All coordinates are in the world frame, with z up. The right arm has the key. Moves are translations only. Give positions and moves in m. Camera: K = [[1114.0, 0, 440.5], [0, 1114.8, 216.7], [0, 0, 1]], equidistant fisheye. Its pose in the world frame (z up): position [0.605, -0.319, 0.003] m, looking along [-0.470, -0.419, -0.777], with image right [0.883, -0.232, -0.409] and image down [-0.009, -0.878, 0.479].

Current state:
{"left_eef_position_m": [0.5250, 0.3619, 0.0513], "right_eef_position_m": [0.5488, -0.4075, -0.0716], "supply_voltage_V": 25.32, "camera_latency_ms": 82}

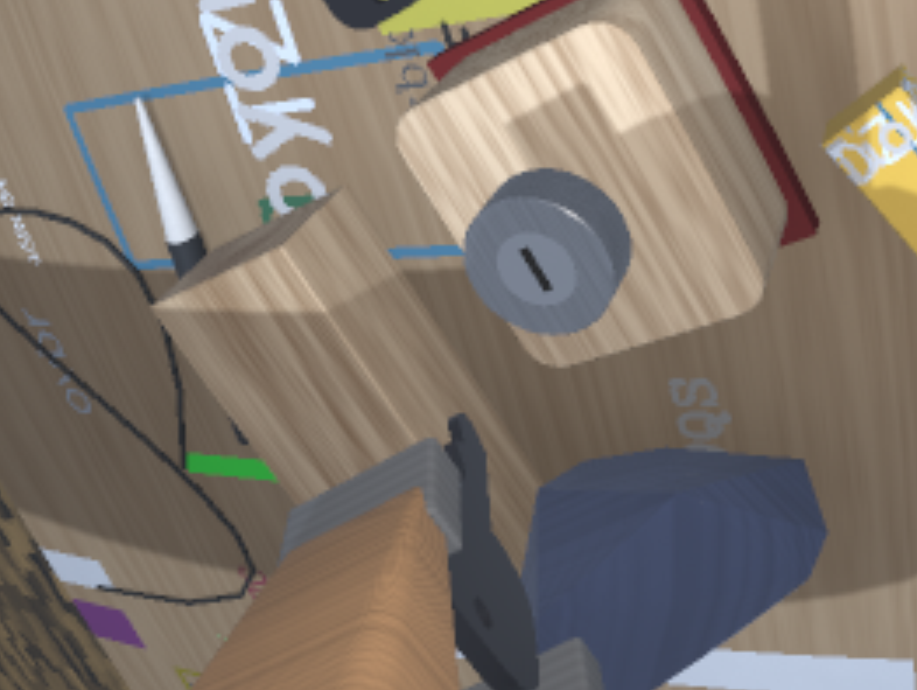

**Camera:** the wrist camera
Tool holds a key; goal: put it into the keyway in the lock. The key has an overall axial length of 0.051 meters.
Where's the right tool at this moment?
[0.5488, -0.4075, -0.0716]
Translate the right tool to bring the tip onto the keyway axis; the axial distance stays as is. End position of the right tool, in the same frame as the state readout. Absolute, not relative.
[0.5440, -0.4077, -0.0716]
